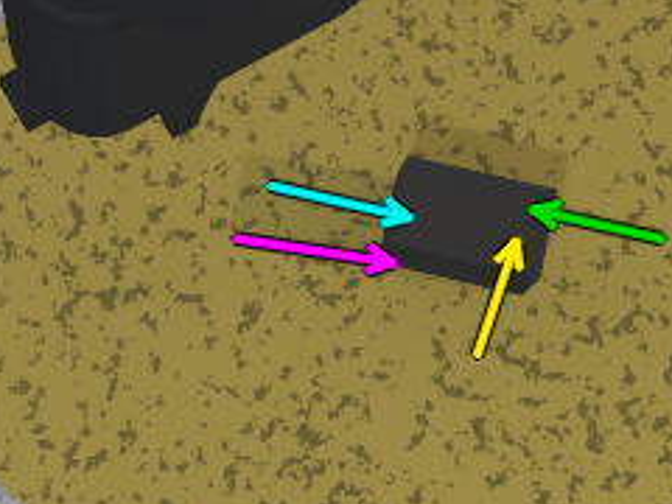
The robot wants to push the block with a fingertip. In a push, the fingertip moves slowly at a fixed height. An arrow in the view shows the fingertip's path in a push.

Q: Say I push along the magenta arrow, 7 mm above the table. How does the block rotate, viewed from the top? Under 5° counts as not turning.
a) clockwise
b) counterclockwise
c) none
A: b

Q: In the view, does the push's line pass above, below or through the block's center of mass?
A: Below it

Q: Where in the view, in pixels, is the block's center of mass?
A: (465, 226)
